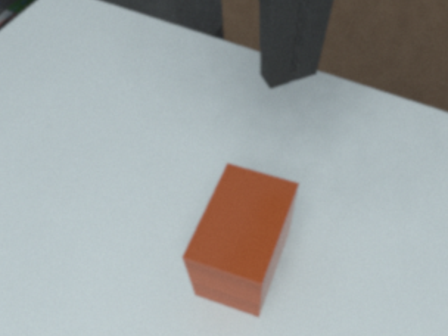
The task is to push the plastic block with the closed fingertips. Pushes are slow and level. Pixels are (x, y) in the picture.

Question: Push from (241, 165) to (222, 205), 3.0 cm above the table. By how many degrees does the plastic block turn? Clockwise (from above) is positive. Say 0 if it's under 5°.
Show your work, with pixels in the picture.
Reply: In the picture, it goes mostly down.
The center of mass is at (243, 242).
The push's line passes left of the center of mass.
Pushing down, left of the center of mass, turns it counterclockwise.
Answer: -22
